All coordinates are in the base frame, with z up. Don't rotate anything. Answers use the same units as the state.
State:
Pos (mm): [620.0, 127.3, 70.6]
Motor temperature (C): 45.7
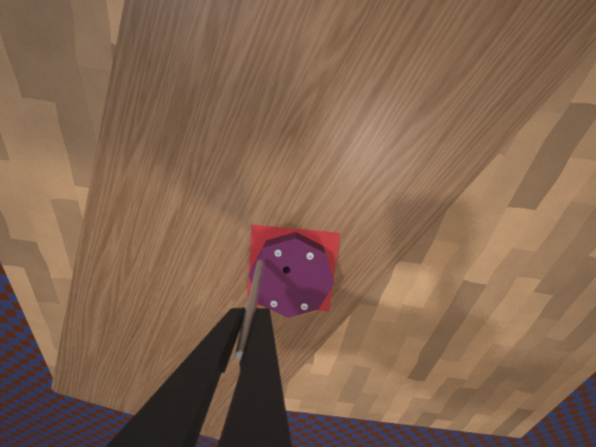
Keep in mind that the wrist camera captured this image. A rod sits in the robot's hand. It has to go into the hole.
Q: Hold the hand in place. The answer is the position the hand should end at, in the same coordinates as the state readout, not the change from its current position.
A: [620.0, 127.3, 70.6]
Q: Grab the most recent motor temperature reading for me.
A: 45.7 C
